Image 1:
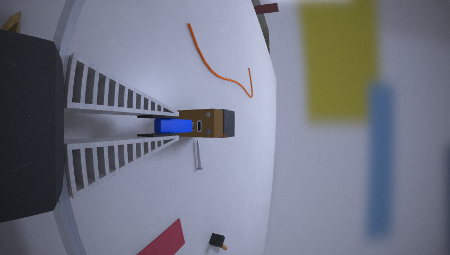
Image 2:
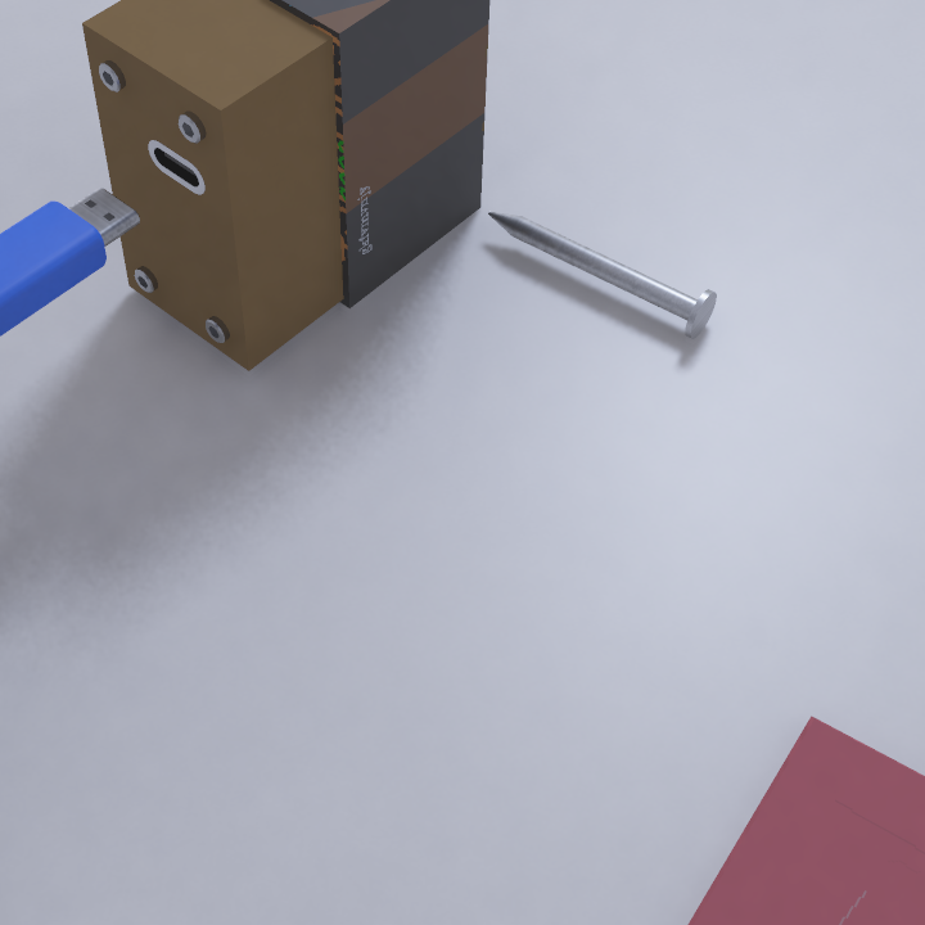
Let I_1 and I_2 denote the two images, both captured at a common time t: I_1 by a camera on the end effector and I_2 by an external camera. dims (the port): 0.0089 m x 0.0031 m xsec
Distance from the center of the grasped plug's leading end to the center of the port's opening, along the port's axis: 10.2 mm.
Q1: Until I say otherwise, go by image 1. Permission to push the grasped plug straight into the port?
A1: Yes. It's lined up and straight, so slide it straight in.
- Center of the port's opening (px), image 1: [199, 126]
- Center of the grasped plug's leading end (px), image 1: [193, 126]
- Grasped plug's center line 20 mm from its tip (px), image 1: [180, 126]
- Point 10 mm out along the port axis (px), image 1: [193, 126]
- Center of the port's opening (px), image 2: [176, 167]
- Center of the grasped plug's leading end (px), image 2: [120, 204]
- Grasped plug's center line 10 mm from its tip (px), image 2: [62, 243]
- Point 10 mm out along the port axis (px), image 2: [121, 204]
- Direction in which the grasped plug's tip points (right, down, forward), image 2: [0.66, -0.58, 0.49]
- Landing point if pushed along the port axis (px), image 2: [176, 167]
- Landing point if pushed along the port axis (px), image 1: [199, 126]
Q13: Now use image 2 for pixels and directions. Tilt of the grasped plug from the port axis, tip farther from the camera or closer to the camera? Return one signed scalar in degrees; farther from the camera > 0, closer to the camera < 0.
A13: -0.2
